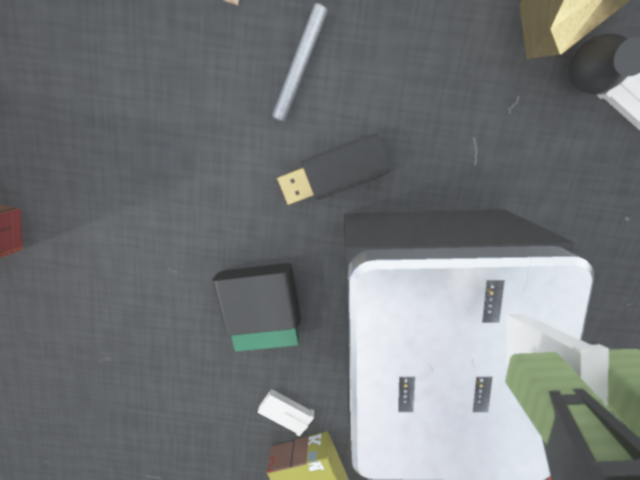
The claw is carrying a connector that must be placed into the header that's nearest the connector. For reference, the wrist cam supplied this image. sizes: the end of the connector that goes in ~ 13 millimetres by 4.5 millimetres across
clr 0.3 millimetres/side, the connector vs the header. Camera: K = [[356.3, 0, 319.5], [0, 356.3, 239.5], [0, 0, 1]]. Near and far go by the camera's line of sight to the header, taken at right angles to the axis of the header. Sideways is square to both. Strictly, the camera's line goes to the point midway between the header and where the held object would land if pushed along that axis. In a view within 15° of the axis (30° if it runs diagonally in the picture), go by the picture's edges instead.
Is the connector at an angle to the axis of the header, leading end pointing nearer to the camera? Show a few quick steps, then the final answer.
Leading end at (514, 338)
20 mm back along its center line: (570, 373)
If it were straight, that would be at (562, 394)
The difference has a component of 11.0 px nearer to the camera
At about 4.18 px/mm, that's 11.0 / 4.18 = 2.6 mm
Its back end leans asin(2.6 / 20) = 7° that way, so its leading end points further from the camera
=> no

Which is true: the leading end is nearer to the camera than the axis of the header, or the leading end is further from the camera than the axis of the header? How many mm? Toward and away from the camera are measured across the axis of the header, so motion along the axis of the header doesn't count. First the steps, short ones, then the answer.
Leading end at (514, 338), header at (493, 302)
Gap along the axis ≈ 12.0 mm
Pushed straight in, it lands at (494, 315)
Its miss has a component of 11.9 px further from the camera
Scale that way ≈ 3.13 px/mm
Offset = 11.9 / 3.13 = 3.8 mm
=> further, 3.8 mm

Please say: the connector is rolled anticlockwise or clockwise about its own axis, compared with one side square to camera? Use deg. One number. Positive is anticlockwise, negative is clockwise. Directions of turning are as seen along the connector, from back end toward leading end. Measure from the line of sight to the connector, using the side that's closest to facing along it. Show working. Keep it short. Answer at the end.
Across its leading end, its midline runs from (514, 313) to (514, 363)
Square to the camera, that would run from (528, 317) to (500, 359)
So it's rolled about 34° anticlockwise
=> 34

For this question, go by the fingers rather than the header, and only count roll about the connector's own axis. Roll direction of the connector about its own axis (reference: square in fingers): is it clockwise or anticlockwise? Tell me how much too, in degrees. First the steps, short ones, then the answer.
Across its leading end, its midline runs from (514, 313) to (514, 363)
Square in the fingers, that would run from (514, 313) to (514, 363)
So it's rolled about 0°
=> 0 deg

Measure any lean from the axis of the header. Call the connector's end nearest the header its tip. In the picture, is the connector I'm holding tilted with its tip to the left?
Yes

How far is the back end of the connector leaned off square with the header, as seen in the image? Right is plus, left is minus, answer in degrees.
11°

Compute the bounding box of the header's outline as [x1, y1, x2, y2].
[481, 279, 505, 323]

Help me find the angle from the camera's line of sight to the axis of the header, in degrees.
35 deg

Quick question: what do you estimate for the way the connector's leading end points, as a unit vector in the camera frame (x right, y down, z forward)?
[-0.01, -0.07, 1.00]

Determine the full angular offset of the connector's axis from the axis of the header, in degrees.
14 deg
